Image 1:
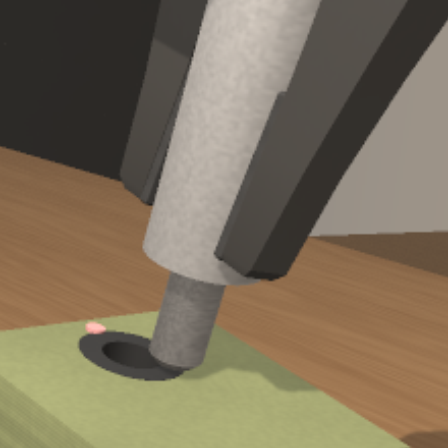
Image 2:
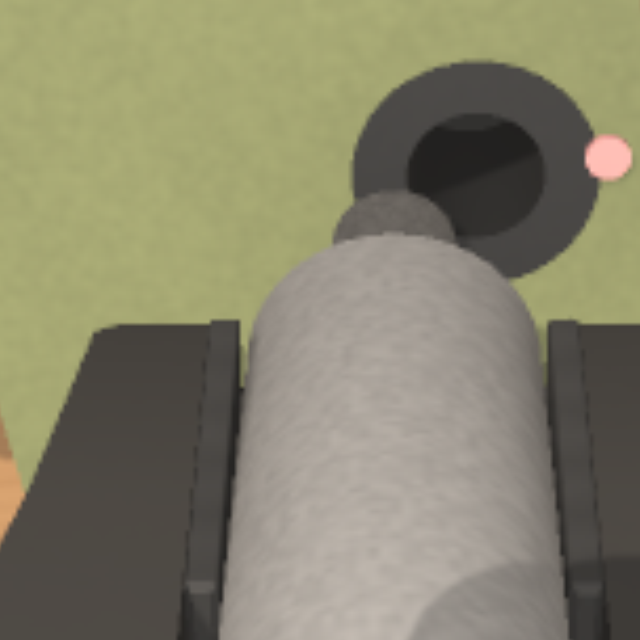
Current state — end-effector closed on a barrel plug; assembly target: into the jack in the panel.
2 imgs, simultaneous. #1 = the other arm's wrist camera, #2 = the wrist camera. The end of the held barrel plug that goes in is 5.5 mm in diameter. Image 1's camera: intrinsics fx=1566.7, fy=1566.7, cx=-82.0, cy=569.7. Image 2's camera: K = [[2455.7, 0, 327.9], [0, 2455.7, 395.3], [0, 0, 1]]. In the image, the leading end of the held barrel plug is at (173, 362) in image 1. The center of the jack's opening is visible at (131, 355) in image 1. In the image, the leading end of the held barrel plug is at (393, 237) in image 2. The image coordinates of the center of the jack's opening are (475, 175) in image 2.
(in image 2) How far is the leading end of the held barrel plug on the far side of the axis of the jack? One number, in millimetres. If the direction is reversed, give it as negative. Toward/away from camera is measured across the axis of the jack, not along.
2.4
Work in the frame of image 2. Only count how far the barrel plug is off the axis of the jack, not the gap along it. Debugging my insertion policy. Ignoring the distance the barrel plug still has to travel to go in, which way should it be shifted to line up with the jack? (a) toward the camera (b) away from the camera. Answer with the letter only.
a
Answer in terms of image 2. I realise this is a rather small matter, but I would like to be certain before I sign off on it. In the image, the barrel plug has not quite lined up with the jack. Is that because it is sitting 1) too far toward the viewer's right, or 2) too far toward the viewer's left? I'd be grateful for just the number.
2
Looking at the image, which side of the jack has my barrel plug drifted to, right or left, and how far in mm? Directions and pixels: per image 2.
Left, 3.7 mm
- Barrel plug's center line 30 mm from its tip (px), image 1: (261, 61)
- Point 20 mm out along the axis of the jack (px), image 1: (183, 164)
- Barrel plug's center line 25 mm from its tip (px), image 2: (393, 564)
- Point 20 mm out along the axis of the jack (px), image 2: (490, 415)
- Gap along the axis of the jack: 1.0 mm
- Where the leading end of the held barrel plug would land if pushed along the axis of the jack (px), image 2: (393, 227)
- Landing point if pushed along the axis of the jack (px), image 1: (171, 371)
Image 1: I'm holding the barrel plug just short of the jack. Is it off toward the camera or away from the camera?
It's off toward the camera.
